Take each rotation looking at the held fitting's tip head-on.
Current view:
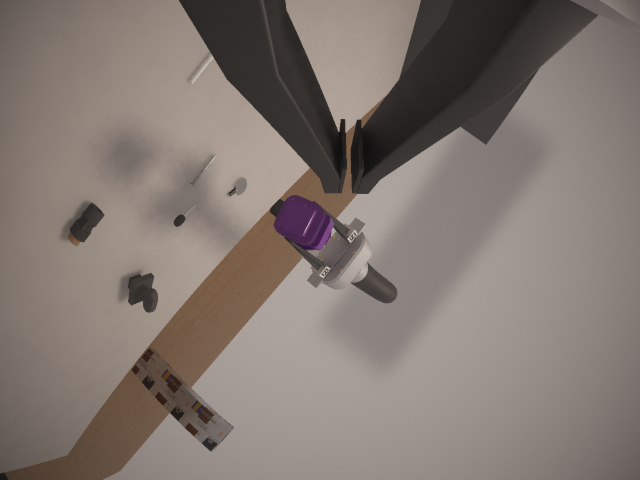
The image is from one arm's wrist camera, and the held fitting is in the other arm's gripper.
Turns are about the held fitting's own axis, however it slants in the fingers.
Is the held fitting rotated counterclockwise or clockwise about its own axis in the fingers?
counterclockwise
